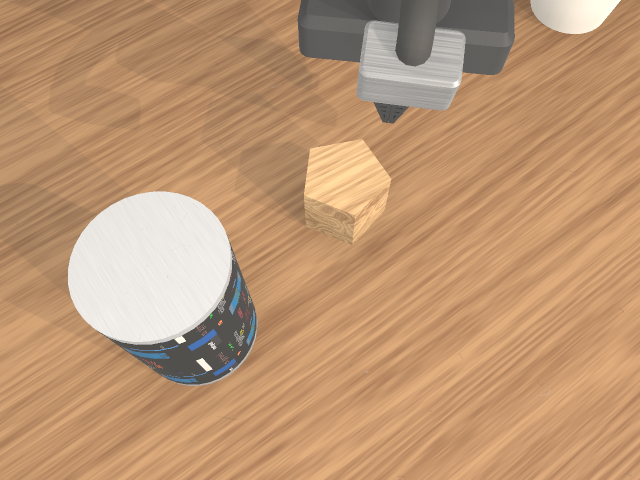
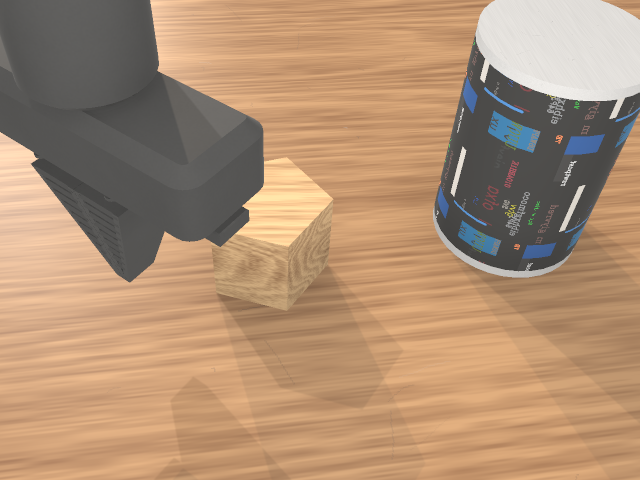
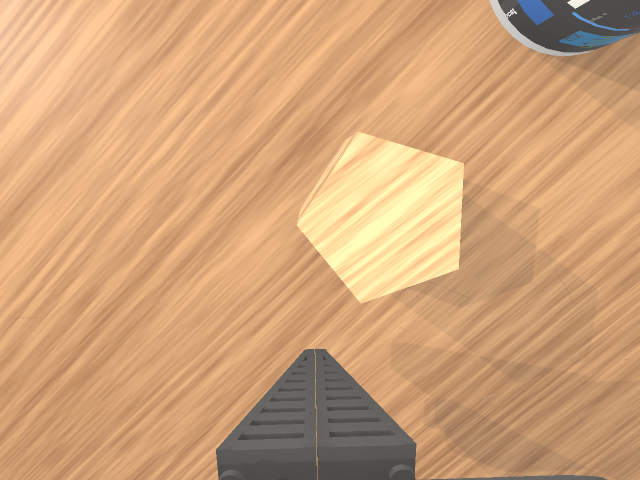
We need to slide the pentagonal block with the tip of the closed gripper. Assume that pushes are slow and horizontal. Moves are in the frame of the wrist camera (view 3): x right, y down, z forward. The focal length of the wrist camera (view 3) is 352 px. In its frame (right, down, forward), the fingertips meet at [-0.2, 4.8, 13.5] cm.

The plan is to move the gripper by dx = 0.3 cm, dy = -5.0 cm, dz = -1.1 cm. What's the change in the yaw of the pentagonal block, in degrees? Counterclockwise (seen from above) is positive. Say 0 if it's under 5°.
-26

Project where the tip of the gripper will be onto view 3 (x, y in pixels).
[323, 234]

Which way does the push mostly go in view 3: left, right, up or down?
up

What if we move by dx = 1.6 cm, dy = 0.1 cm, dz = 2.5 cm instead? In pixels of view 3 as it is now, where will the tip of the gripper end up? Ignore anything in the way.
[350, 348]

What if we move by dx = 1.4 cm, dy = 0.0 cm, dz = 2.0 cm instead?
[347, 348]
